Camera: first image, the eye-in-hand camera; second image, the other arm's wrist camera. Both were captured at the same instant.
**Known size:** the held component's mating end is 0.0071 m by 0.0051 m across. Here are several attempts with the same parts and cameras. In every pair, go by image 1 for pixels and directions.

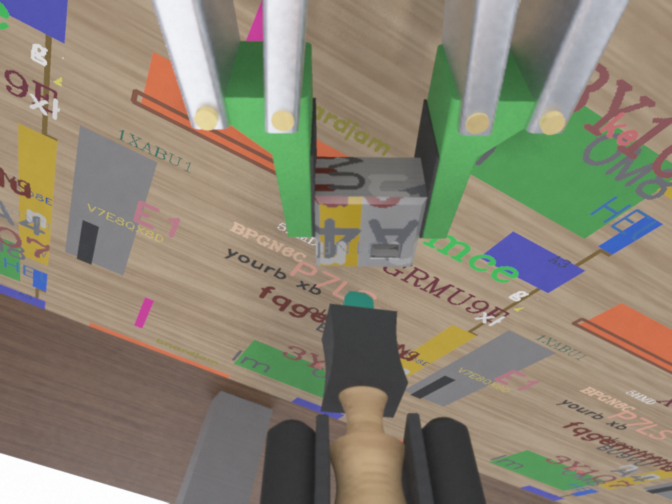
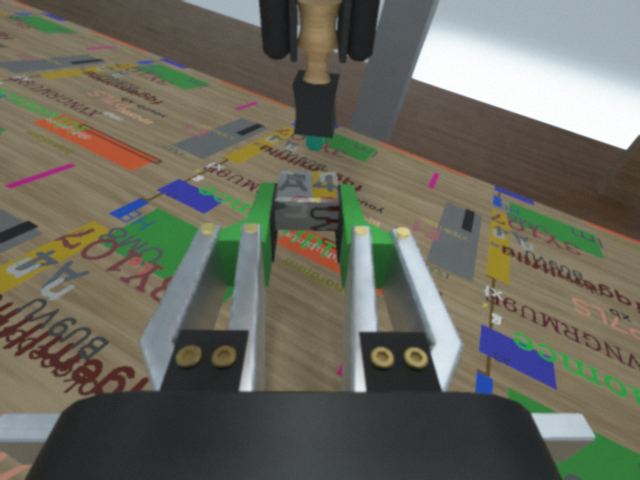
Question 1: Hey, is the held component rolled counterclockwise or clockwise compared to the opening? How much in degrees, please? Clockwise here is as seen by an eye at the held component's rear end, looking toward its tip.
9.0 deg clockwise
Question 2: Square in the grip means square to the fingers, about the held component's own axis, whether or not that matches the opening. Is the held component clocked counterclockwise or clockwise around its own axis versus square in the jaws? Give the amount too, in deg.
10.4 deg clockwise
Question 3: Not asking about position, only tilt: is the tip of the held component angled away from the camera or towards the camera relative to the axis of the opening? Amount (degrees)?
11.2 deg away
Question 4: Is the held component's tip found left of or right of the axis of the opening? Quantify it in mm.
8.3 mm left
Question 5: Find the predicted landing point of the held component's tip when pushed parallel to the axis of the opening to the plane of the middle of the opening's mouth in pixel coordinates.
(355, 257)
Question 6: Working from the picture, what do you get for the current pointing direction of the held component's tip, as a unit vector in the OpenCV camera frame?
[-0.01, -0.62, 0.78]

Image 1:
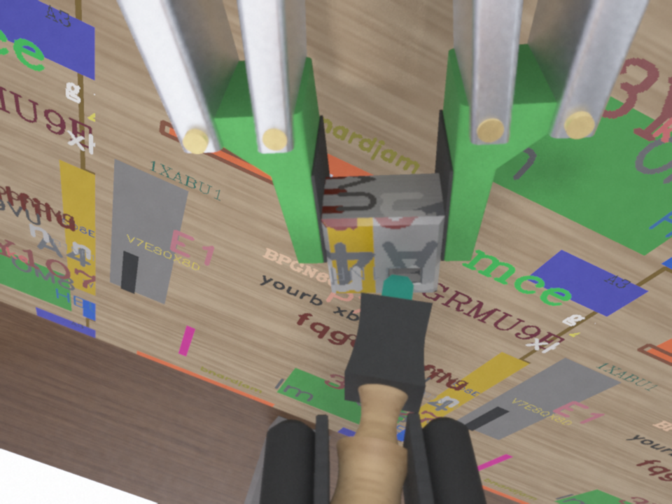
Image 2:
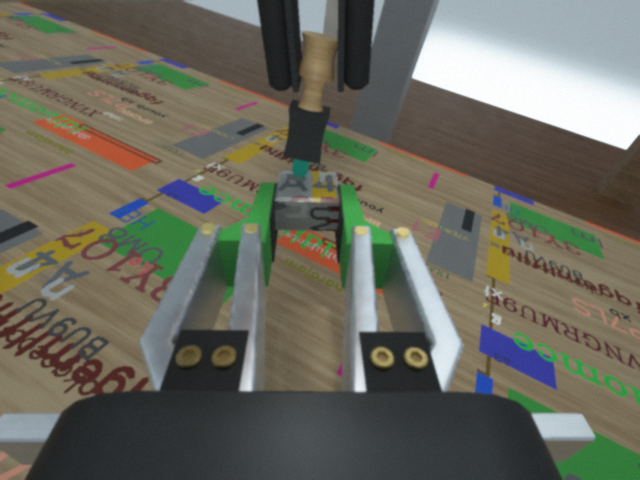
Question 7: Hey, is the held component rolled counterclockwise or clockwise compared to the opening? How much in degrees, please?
4.1 deg clockwise
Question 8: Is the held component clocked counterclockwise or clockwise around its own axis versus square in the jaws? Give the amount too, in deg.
0.6 deg counterclockwise
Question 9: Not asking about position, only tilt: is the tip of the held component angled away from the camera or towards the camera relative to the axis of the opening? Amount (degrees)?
0.1 deg towards
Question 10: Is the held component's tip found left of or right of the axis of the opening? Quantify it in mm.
1.4 mm left
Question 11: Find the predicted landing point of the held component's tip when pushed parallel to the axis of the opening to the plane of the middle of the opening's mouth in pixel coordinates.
(399, 276)
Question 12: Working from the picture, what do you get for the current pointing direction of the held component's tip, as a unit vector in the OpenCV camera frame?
[0.20, -0.73, 0.65]

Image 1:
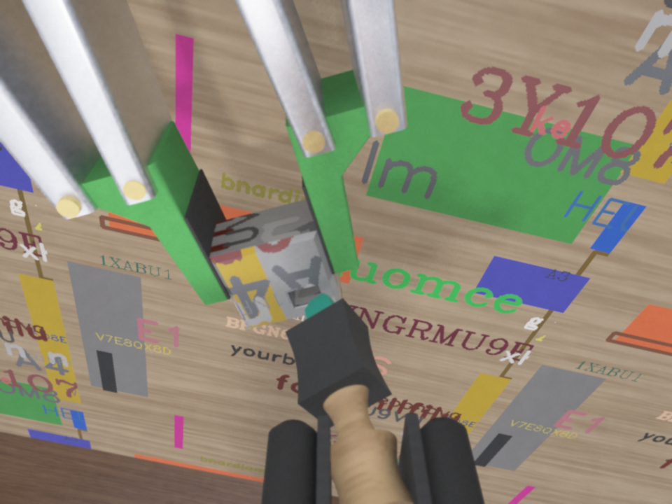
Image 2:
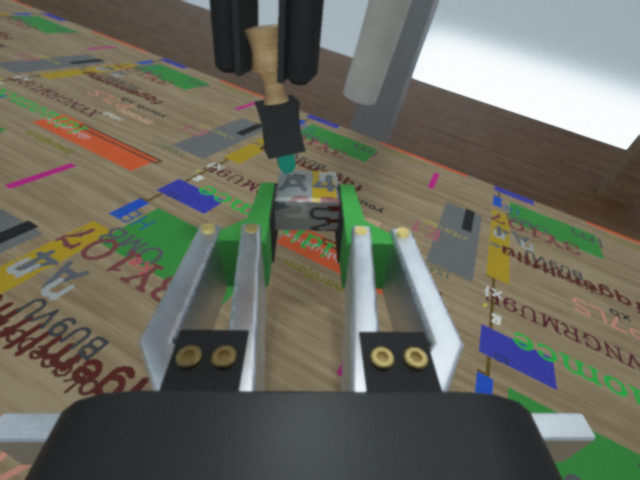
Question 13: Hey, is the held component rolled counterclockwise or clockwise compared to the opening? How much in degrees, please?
16.2 deg counterclockwise
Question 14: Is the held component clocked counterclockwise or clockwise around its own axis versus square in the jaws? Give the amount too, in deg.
30.1 deg counterclockwise
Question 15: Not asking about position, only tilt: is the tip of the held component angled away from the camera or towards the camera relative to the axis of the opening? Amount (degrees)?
0.5 deg away
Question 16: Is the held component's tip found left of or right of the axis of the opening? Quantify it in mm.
3.4 mm right
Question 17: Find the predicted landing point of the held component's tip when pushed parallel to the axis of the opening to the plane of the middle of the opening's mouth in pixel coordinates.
(319, 292)
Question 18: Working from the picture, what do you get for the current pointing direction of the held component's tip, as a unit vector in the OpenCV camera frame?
[-0.21, -0.60, 0.77]

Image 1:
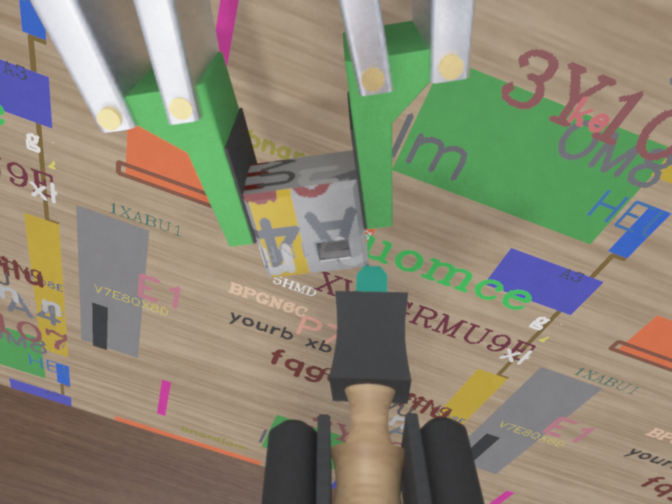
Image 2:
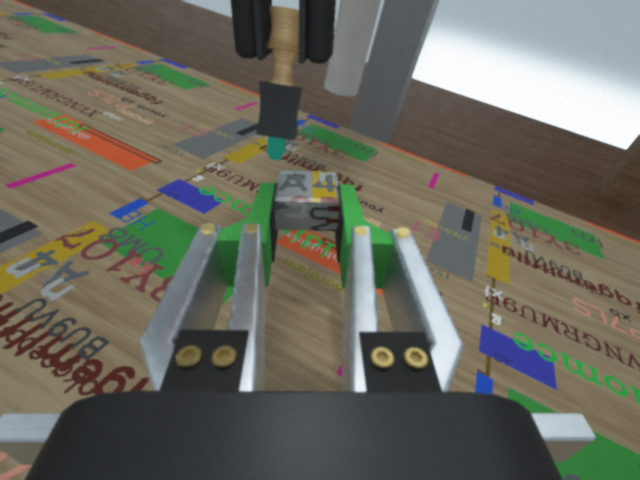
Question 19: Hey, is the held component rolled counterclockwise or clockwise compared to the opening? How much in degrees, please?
5.5 deg clockwise
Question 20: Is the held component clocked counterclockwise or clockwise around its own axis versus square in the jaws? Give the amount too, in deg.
2.9 deg counterclockwise
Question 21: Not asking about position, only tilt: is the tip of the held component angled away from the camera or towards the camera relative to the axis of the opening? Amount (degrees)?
13.9 deg towards
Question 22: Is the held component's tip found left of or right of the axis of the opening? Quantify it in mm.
9.1 mm right
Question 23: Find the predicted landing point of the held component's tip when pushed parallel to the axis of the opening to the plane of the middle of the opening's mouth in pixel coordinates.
(369, 249)
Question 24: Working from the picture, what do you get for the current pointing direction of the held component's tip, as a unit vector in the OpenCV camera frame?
[0.06, -0.80, 0.60]

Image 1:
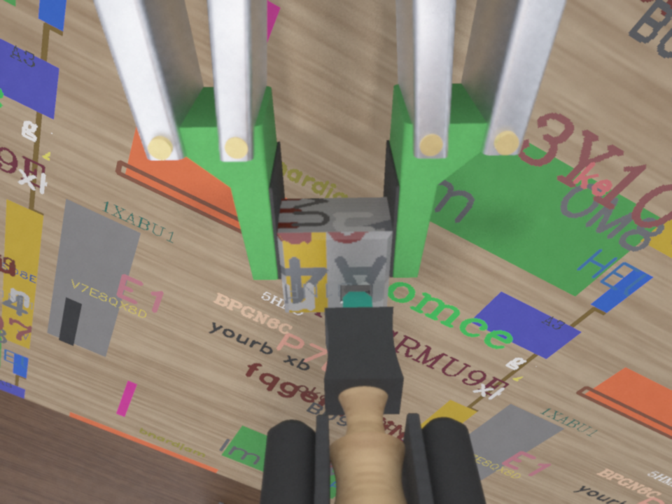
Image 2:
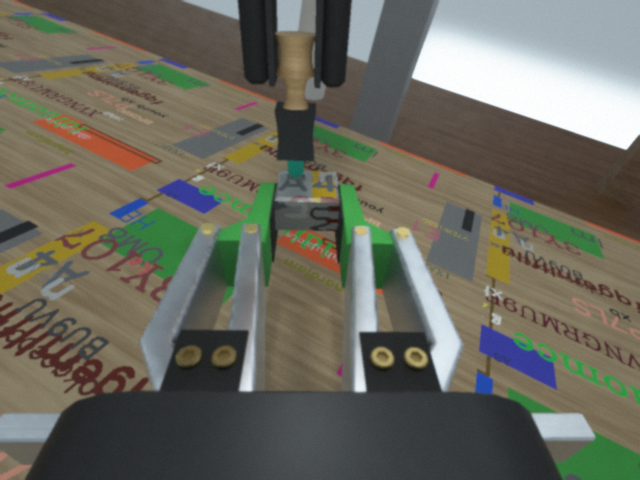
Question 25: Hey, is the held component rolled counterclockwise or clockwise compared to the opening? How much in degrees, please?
0.0 deg
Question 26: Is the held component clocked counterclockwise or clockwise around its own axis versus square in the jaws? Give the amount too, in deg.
0.0 deg
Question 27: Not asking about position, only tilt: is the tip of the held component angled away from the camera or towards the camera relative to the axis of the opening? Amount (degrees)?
0.0 deg
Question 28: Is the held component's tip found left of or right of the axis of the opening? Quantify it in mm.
0.0 mm
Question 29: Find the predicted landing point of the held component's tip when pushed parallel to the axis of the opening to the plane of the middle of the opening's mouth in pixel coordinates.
(356, 294)
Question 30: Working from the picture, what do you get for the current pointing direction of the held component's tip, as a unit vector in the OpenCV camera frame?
[-0.01, -0.62, 0.78]

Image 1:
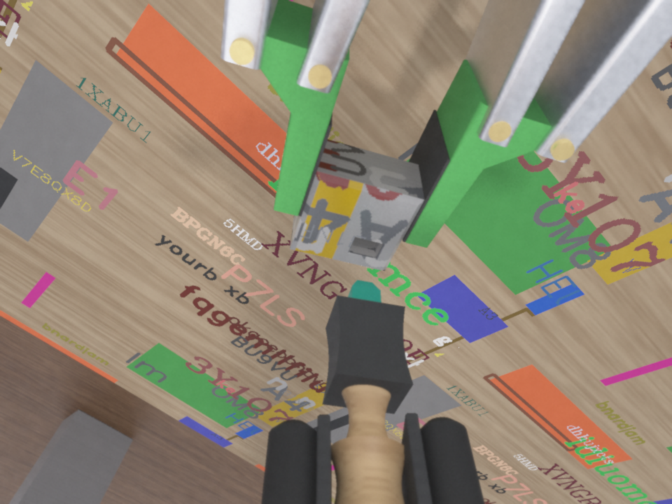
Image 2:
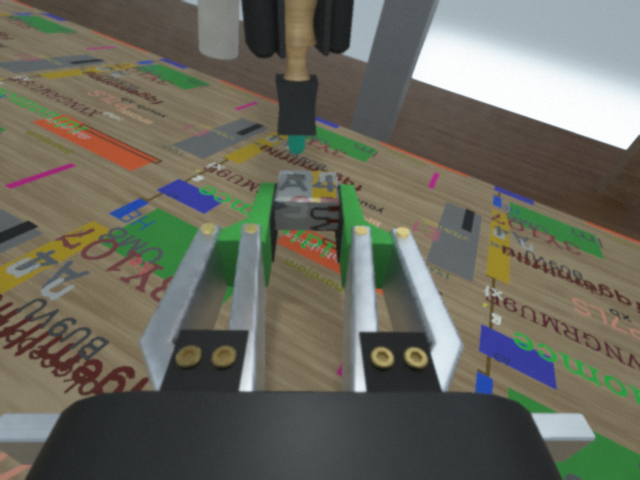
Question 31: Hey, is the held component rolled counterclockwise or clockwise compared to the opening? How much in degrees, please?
4.3 deg counterclockwise
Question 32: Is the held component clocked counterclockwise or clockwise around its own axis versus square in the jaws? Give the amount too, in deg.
13.4 deg clockwise
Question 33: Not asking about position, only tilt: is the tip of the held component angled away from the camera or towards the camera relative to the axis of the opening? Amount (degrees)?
0.3 deg away
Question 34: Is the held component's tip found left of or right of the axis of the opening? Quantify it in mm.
1.0 mm left
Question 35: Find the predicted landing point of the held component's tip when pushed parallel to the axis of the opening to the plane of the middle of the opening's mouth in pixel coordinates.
(362, 254)
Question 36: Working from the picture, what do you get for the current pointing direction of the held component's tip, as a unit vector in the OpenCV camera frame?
[0.02, -0.70, 0.72]
